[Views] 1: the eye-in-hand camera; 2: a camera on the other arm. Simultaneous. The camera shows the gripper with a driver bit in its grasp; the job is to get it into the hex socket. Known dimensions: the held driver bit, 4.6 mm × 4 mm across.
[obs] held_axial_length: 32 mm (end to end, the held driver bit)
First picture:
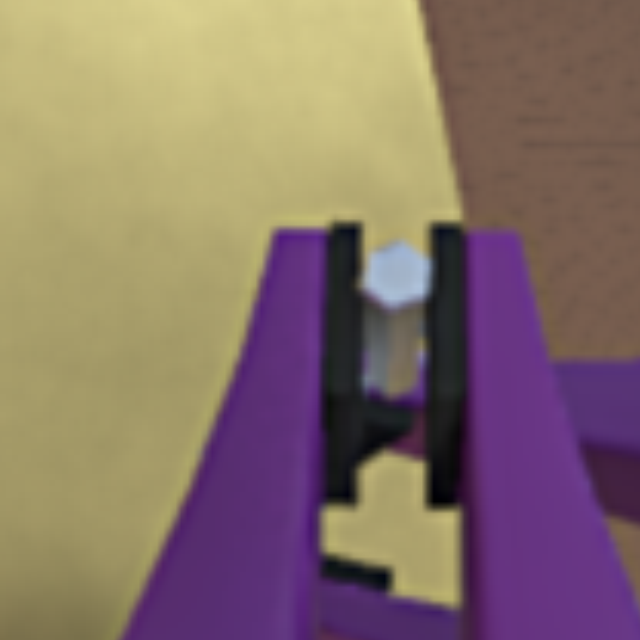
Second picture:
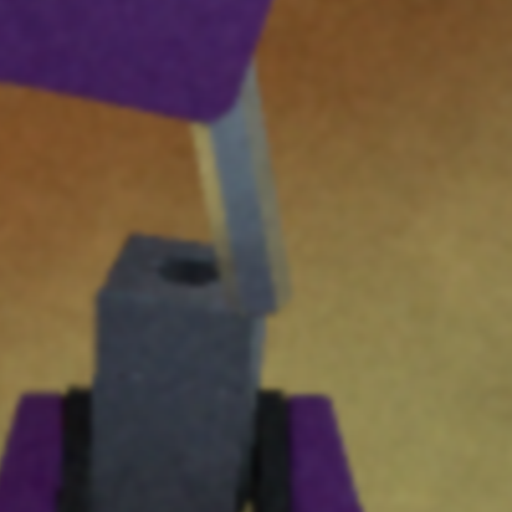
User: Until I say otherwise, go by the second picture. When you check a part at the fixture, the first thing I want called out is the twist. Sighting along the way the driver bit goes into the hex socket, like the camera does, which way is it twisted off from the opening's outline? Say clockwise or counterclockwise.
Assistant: counterclockwise
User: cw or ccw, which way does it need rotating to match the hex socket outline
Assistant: cw
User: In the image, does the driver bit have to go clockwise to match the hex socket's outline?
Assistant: Yes.
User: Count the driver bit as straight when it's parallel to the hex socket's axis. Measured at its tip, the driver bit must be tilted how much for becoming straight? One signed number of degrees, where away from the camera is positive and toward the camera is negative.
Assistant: +5.6°
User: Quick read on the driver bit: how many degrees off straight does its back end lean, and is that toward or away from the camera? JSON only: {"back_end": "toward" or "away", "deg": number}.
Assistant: {"back_end": "away", "deg": 5.6}
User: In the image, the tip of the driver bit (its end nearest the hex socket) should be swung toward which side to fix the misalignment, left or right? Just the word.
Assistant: left
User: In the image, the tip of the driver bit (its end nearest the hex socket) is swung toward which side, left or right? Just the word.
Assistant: right
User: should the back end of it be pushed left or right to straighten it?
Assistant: right
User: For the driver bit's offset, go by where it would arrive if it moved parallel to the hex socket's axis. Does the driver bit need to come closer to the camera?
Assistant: No.
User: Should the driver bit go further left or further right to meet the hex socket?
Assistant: left
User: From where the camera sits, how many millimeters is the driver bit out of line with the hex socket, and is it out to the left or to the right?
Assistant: 5.3 mm, to the right
